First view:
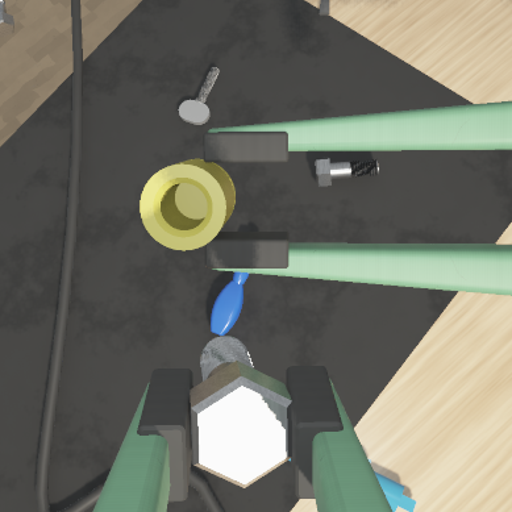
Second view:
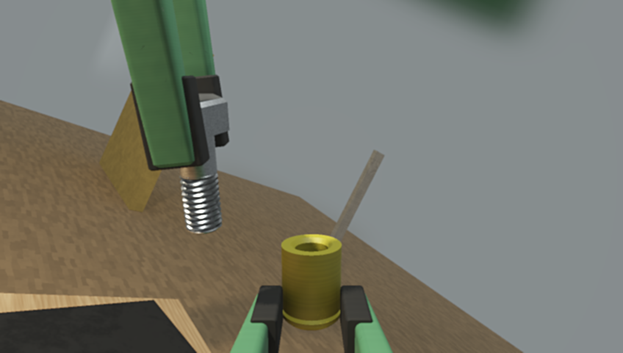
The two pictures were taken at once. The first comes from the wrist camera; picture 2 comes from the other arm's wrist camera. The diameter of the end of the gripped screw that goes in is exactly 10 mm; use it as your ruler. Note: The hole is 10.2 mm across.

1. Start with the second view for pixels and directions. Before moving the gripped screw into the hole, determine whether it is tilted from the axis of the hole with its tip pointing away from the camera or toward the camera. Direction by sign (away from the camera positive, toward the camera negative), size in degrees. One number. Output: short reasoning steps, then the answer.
If it were straight, the gripped screw would be seen about 73° from end-on
It's seen about 63° from end-on
Its tail end leans 73 - 63 = 10° toward the camera, so its tip points away from the camera
Answer: +10
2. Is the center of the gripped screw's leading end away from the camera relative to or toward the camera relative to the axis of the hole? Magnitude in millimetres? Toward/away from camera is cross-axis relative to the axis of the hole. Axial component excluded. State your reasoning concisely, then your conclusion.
Tip at (204, 226), hole at (311, 244)
Gap along the axis ≈ 8.6 mm
Pushed straight in, it lands at (206, 255)
Its miss has a component of 6.3 px toward the camera
Scale that way ≈ 1.21 px/mm
Offset = 6.3 / 1.21 = 5.2 mm
Answer: toward, 5.2 mm
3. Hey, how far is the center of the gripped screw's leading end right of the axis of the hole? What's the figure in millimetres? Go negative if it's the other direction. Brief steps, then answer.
Tip at (204, 226), hole at (311, 244)
Gap along the axis ≈ 8.6 mm
Pushed straight in, it lands at (206, 255)
Its miss has a component of 105.5 px left
Scale that way ≈ 3.43 px/mm
Offset = 105.5 / 3.43 = 30.8 mm
Answer: -30.8
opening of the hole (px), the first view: (182, 207)
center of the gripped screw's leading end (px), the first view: (224, 358)
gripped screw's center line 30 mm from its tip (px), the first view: (239, 420)
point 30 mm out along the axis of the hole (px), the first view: (153, 228)
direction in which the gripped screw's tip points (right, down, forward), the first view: [-0.11, -0.10, 0.99]
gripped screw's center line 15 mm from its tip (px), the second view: (198, 175)
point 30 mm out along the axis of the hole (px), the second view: (311, 146)
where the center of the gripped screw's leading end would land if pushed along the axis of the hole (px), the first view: (228, 344)
